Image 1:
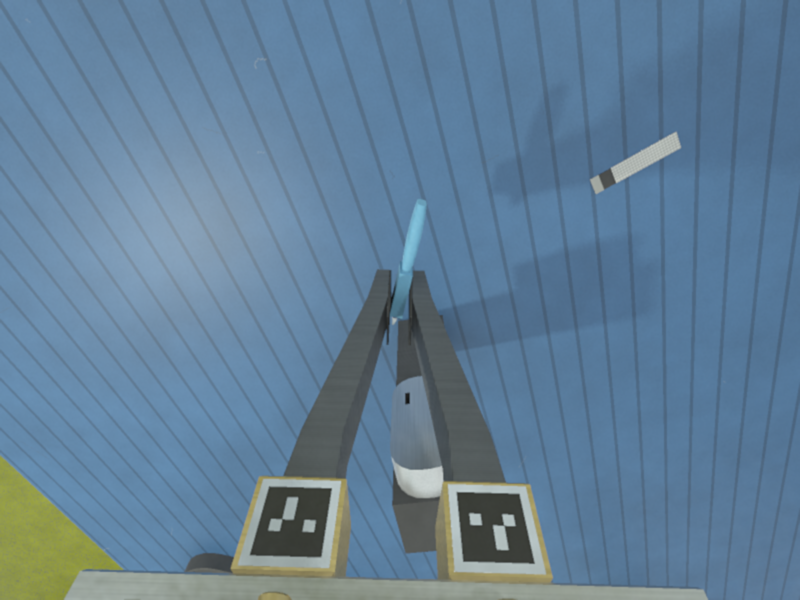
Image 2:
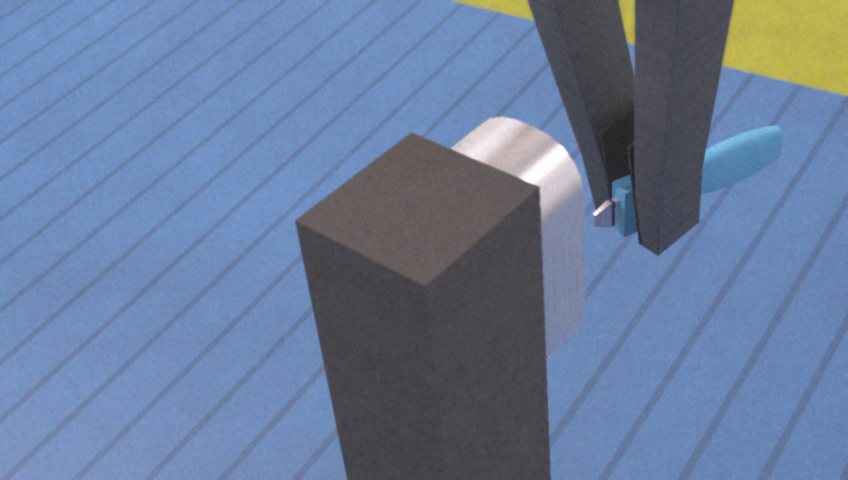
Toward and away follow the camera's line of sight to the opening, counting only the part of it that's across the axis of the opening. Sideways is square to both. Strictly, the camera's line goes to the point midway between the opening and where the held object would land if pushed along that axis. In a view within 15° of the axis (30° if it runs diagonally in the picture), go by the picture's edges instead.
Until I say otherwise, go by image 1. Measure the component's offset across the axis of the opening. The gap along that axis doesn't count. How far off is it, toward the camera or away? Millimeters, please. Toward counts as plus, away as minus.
-9.4 mm
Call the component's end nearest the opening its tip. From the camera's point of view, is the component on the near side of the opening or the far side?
The far side.
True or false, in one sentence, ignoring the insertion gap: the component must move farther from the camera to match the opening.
False, it must not move farther from the camera.
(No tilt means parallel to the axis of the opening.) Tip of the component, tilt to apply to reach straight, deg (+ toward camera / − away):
3°
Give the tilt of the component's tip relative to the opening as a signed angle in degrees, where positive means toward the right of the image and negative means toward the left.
-22°
